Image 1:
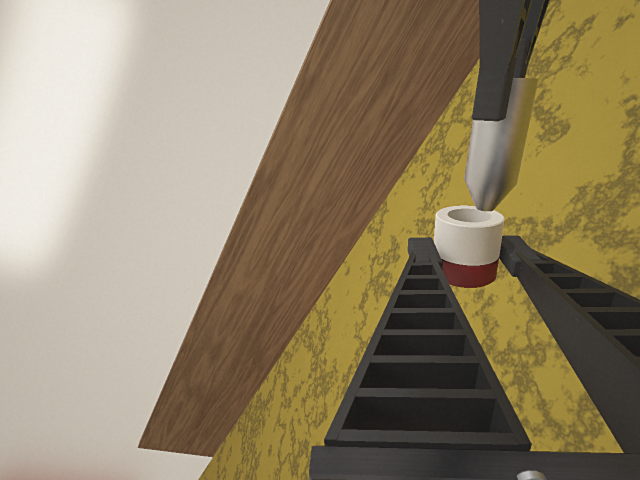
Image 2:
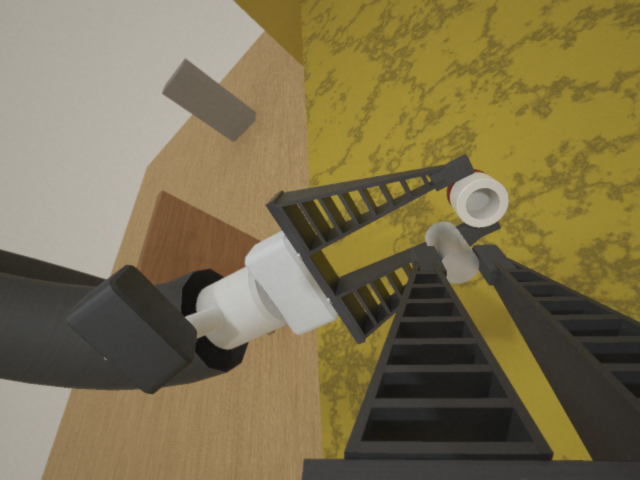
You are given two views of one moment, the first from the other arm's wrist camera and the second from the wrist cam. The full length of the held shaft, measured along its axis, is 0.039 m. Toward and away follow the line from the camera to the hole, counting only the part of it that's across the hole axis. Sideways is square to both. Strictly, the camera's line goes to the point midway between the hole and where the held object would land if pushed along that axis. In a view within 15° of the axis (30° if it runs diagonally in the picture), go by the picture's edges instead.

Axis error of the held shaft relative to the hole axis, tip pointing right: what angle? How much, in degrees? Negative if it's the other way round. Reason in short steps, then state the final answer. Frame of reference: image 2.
Tip at (437, 229)
30 mm back along its center line: (453, 256)
If it were straight, that would be at (450, 253)
The difference has a component of 3.3 px right
At about 2.43 px/mm, that's 3.3 / 2.43 = 1.4 mm
Its tail end leans asin(1.4 / 30) = 3° that way, so its tip points left
=> -3

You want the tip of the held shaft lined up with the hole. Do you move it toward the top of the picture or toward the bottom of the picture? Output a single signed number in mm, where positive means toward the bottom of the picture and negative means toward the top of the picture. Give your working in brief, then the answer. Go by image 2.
Tip at (437, 229), hole at (482, 203)
Gap along the axis ≈ 10.8 mm
Pushed straight in, it lands at (433, 221)
Its miss has a component of 19.4 px toward the bottom of the picture
Scale that way ≈ 1.88 px/mm
Offset = 19.4 / 1.88 = 10.3 mm
=> -10.3

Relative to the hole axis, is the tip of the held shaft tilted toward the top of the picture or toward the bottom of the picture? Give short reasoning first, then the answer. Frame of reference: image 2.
Tip at (437, 229)
30 mm back along its center line: (453, 256)
If it were straight, that would be at (450, 253)
The difference has a component of 2.9 px toward the bottom of the picture
At about 2.19 px/mm, that's 2.9 / 2.19 = 1.3 mm
Its tail end leans asin(1.3 / 30) = 2° that way, so its tip points toward the top of the picture
=> Up
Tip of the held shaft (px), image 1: (484, 209)
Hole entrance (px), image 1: (469, 215)
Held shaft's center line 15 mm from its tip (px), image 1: (493, 162)
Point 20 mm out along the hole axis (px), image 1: (474, 164)
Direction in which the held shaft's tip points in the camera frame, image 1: [-0.02, 0.93, 0.37]
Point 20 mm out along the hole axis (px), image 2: (495, 216)
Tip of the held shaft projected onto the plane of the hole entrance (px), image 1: (481, 240)

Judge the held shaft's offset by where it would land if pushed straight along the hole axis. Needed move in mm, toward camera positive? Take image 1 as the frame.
-25.0 mm
